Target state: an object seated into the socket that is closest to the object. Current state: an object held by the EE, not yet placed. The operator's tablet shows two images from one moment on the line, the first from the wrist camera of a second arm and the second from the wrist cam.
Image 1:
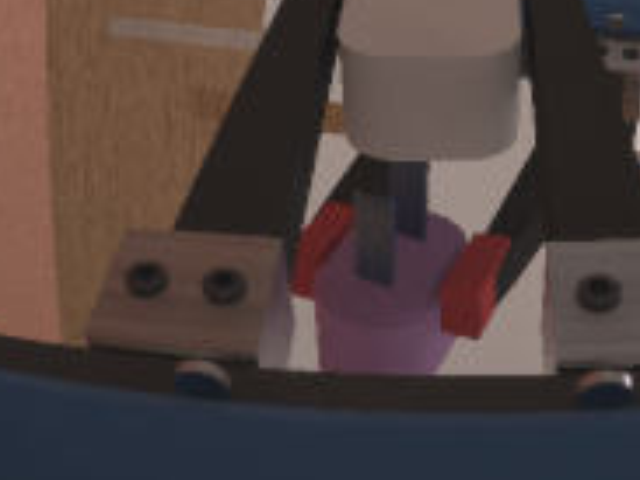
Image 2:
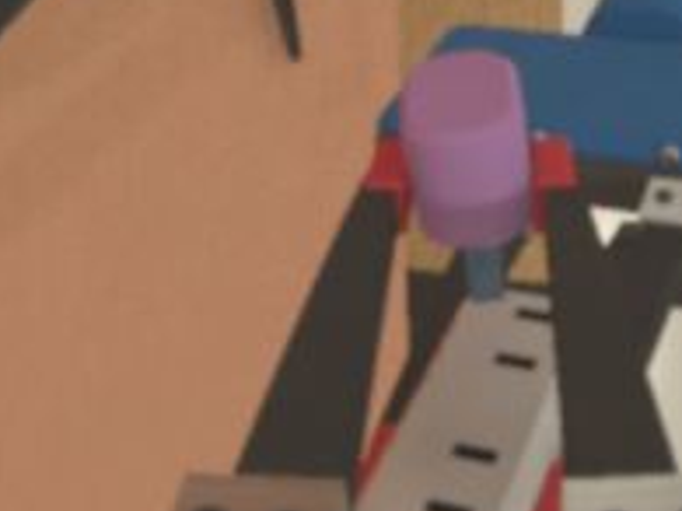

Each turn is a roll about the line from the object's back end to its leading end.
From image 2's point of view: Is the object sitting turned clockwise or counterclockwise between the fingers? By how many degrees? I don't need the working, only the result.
4° counterclockwise
